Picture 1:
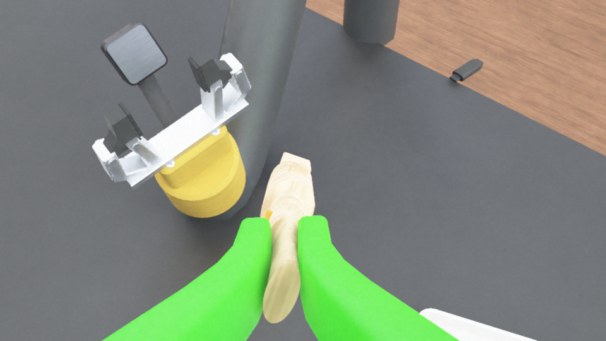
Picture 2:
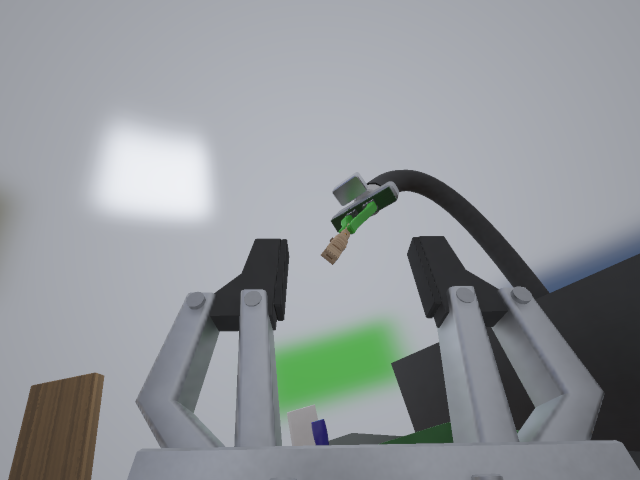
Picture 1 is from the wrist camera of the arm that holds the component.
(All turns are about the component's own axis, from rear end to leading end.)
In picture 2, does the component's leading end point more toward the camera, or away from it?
toward

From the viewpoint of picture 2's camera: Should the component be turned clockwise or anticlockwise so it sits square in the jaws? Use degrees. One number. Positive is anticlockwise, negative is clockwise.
-21
